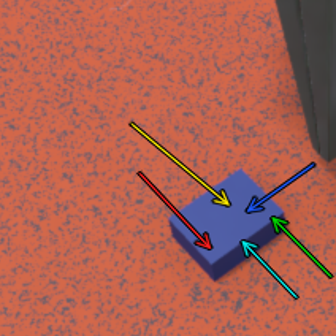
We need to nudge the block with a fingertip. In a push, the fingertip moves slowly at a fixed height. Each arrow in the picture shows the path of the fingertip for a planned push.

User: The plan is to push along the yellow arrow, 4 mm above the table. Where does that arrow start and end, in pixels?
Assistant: From [131, 124] to [228, 204]

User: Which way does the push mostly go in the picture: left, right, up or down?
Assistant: right

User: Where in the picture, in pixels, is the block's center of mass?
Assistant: [227, 224]

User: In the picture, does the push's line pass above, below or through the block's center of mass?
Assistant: Above it

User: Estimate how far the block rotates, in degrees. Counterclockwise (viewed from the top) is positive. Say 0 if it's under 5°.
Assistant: -12
